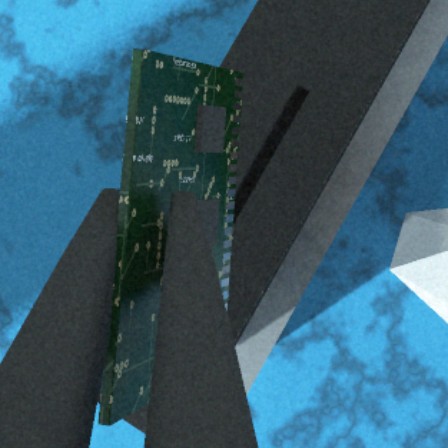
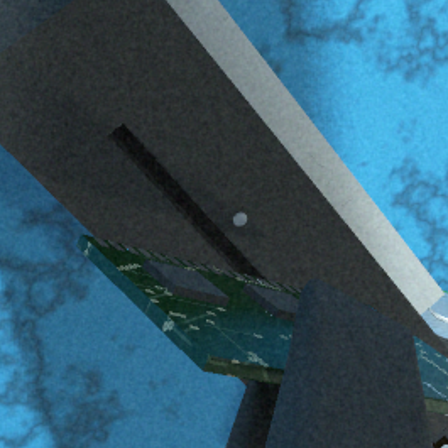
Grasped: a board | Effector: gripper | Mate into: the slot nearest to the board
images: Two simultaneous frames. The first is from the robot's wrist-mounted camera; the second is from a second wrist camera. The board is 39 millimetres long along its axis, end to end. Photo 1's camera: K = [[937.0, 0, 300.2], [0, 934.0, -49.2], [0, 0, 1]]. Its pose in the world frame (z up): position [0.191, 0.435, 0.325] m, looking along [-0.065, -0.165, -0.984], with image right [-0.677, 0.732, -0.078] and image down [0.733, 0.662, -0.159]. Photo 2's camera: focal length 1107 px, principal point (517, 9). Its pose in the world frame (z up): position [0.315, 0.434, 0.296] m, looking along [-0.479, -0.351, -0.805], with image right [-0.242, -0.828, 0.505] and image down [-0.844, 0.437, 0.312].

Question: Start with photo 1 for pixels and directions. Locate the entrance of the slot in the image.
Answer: (237, 203)
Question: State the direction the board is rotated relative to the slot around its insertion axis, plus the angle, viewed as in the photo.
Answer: counterclockwise, 27°
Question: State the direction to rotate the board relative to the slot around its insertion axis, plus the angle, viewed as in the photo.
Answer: clockwise, 27°
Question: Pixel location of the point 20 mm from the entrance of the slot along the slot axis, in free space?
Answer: (218, 217)
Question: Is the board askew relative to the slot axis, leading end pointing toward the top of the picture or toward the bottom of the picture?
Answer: Down
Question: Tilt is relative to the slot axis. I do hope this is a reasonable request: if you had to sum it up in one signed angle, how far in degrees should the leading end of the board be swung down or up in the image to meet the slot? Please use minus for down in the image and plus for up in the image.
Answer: +3°
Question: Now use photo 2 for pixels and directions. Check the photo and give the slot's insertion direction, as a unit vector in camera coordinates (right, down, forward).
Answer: [-0.51, -0.31, 0.80]
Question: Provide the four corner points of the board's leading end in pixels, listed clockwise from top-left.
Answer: (83, 234), (366, 304), (362, 314), (78, 246)
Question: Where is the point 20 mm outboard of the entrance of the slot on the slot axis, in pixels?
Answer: (259, 311)
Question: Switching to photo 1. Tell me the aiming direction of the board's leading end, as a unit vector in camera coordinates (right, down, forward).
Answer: [0.28, 0.20, 0.94]
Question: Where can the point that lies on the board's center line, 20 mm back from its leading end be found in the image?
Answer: (182, 219)
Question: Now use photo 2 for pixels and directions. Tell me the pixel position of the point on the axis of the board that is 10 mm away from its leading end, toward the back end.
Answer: (268, 303)
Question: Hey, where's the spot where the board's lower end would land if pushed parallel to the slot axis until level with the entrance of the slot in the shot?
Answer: (213, 239)
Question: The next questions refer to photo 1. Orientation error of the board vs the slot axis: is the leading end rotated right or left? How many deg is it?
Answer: 12° right
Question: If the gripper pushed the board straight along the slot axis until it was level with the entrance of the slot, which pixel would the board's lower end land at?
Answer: (239, 204)
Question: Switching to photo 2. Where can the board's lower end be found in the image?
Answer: (235, 278)
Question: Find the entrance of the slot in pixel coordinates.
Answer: (215, 238)
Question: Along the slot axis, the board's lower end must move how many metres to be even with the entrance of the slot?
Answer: 0.011 m
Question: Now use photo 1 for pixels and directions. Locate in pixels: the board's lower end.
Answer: (230, 211)
